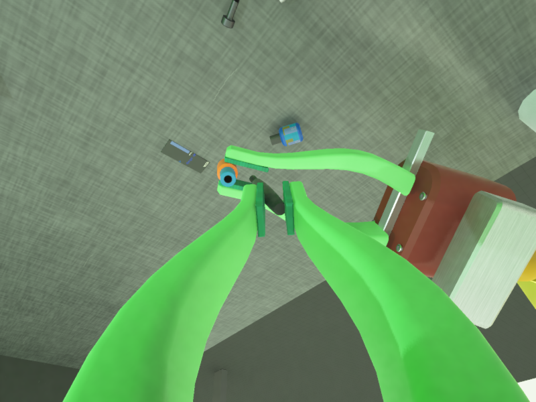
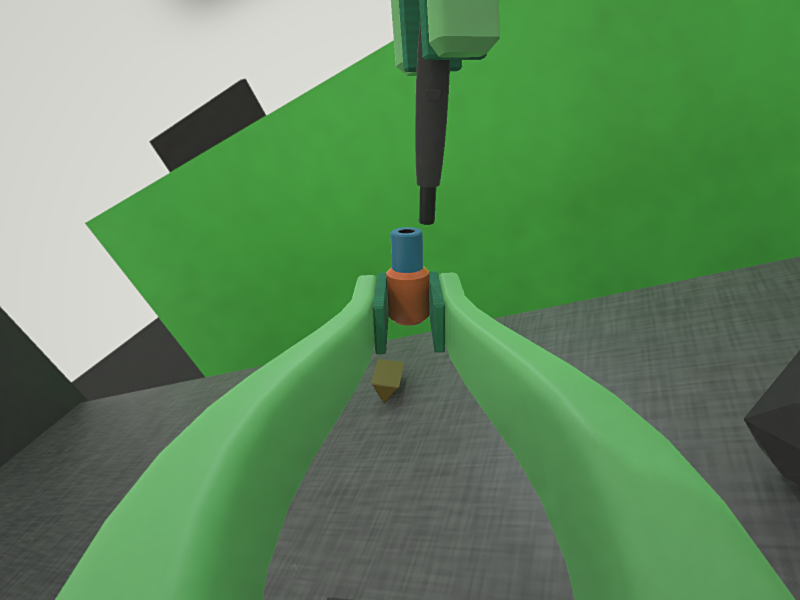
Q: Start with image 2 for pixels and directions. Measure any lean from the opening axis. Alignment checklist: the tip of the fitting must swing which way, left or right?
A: right
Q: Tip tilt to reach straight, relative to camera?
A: 7.7° toward the camera.
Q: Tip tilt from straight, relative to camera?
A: 7.7° away from the camera.
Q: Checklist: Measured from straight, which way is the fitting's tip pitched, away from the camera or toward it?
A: The tip is pitched 7.7° away from the camera.
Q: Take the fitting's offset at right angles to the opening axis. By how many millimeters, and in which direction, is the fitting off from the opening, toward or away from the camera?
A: 11 mm toward the camera
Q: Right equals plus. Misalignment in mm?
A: 5 mm
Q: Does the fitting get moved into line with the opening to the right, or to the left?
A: left
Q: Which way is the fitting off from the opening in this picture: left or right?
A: right
